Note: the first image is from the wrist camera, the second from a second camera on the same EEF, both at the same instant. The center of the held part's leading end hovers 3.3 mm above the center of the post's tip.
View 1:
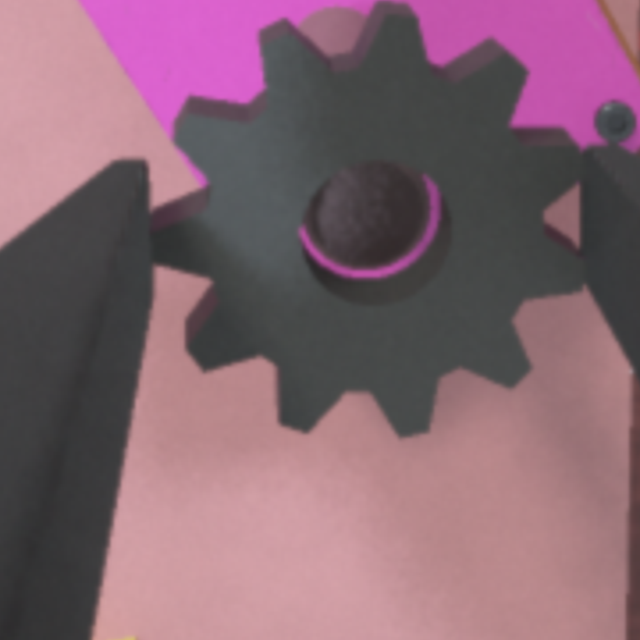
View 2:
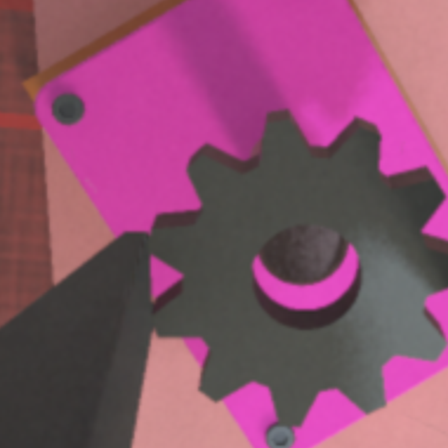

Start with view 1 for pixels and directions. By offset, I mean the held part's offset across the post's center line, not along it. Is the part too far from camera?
No

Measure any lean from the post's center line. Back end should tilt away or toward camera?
away

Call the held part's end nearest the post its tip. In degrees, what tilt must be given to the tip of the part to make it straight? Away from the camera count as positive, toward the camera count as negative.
-2°

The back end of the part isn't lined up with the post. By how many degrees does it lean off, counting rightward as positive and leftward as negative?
+2°
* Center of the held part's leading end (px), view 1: (368, 209)
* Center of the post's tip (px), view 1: (366, 212)
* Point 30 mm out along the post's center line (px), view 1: (392, 348)
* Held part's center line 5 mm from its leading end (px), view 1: (374, 225)
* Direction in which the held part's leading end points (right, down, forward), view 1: [-0.15, -0.22, 0.96]
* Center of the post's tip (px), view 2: (303, 241)
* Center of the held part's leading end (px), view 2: (305, 259)
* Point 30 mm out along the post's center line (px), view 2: (320, 308)
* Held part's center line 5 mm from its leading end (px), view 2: (306, 271)
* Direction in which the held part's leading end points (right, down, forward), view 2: [-0.08, -0.23, 0.97]
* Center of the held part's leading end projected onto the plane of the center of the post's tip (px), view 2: (303, 253)
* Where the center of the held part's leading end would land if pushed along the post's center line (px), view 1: (366, 197)
